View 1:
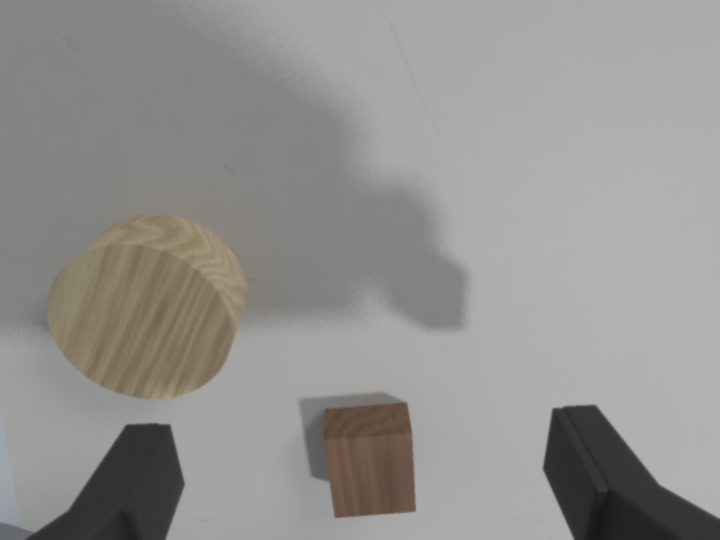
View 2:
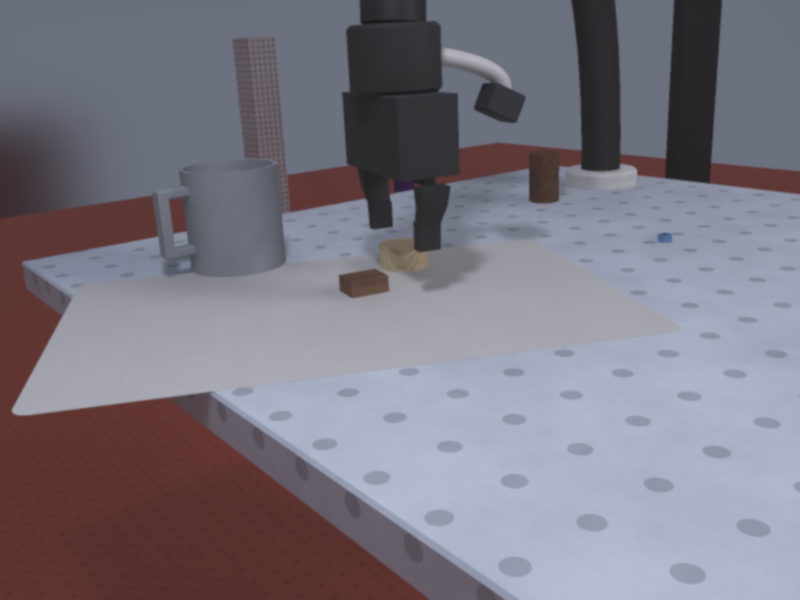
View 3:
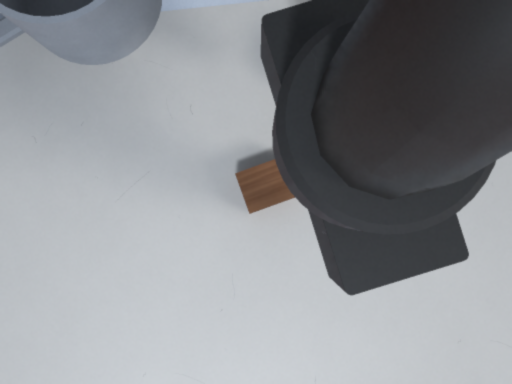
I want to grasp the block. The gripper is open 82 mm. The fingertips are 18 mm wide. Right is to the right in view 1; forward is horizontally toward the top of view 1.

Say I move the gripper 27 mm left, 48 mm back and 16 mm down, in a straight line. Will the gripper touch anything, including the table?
No.

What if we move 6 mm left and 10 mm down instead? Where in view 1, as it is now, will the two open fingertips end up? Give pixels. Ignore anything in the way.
(164, 422) and (505, 408)

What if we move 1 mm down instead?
(180, 450) and (544, 434)
